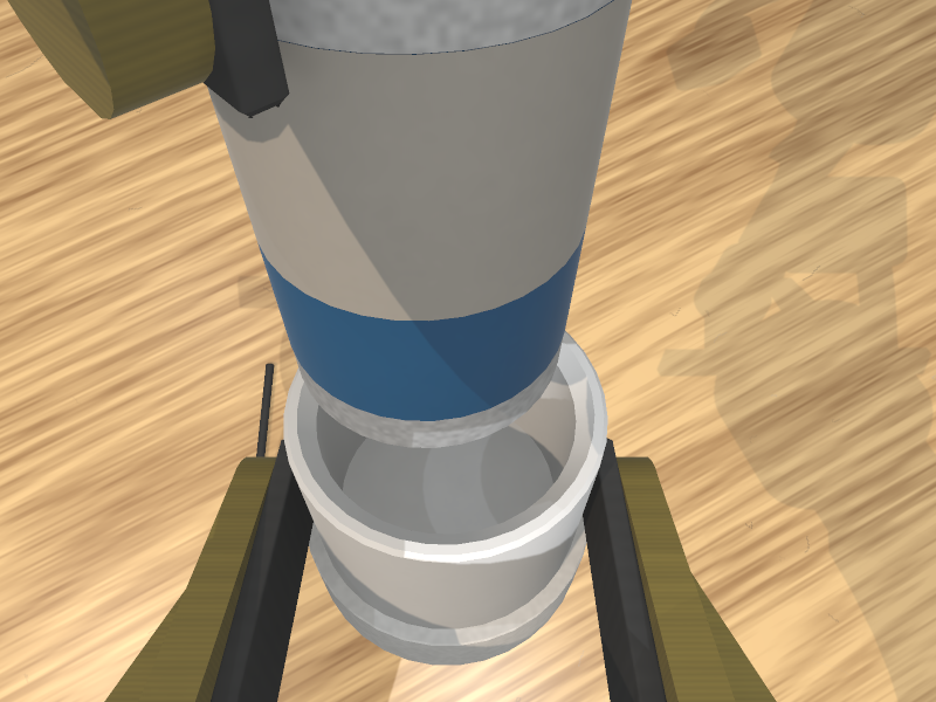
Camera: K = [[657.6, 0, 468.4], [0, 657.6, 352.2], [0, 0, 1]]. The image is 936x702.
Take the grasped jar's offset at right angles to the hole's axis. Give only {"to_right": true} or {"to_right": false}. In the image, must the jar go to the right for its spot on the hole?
{"to_right": true}

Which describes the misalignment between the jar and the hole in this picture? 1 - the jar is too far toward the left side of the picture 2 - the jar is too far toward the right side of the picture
1
